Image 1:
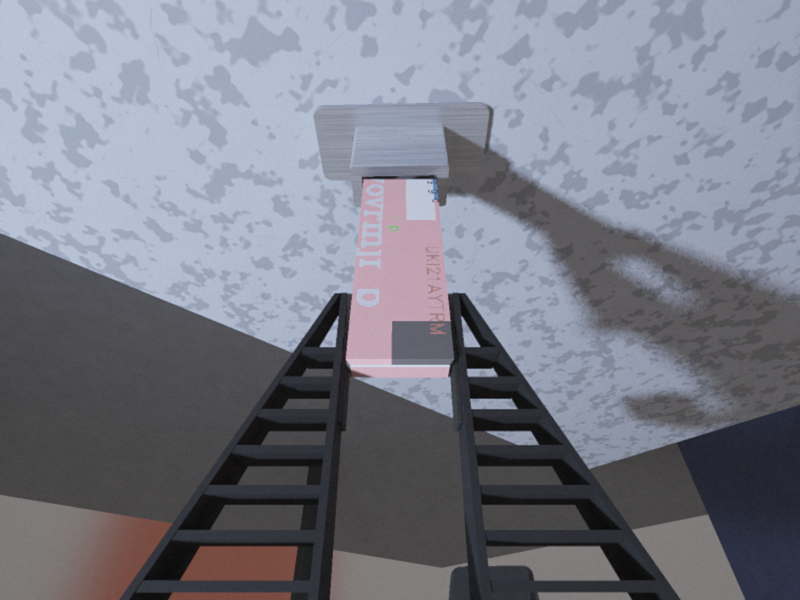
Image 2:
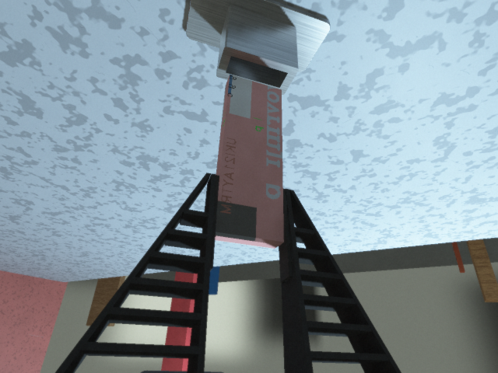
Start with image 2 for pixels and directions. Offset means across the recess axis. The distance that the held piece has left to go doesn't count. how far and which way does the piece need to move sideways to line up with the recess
1.1 mm right

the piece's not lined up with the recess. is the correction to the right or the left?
to the right

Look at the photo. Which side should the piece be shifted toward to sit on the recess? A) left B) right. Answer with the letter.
B

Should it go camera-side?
Yes.
